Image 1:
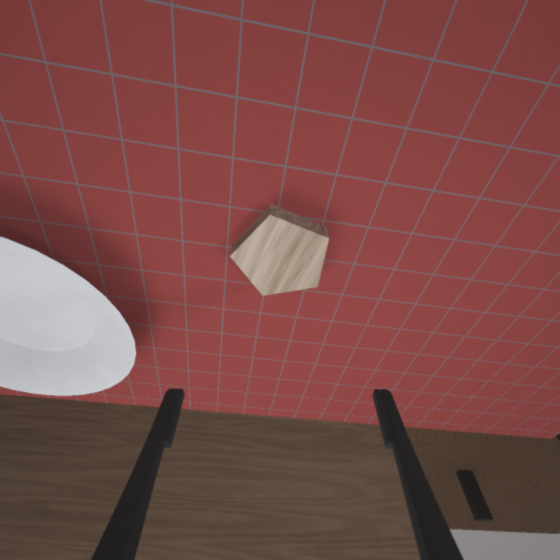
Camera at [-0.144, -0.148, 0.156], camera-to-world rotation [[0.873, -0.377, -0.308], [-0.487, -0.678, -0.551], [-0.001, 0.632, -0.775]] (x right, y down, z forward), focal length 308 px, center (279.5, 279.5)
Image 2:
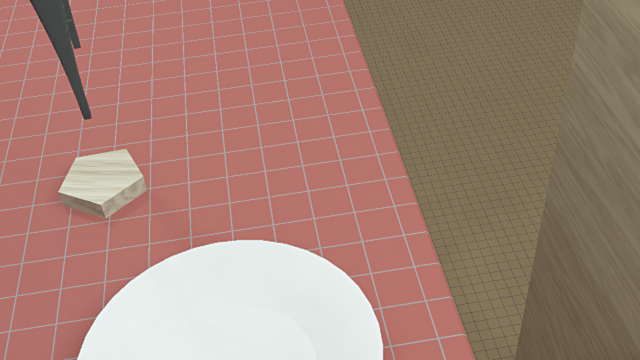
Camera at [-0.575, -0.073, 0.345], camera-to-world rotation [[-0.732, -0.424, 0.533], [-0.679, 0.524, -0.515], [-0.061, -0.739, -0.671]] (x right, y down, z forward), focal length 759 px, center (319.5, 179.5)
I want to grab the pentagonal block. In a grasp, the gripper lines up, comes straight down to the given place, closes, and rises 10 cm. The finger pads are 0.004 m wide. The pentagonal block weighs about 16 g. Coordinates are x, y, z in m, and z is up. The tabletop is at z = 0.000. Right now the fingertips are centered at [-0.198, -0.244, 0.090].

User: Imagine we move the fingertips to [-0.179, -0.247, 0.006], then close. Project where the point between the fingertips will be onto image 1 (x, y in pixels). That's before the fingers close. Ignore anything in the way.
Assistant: [309, 256]

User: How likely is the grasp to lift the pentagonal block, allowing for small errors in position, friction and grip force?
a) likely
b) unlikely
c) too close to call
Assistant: b

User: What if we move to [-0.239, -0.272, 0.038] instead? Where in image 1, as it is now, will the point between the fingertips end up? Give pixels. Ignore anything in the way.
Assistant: [241, 354]

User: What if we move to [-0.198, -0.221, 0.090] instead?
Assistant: [246, 359]

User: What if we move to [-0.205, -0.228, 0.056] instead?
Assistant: [248, 310]

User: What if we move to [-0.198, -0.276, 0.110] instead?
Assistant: [317, 477]

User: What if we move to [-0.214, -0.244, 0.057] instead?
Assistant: [249, 339]

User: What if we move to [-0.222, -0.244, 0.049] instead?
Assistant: [238, 331]

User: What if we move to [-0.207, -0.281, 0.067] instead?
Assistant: [297, 390]

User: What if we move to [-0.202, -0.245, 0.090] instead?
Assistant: [268, 394]
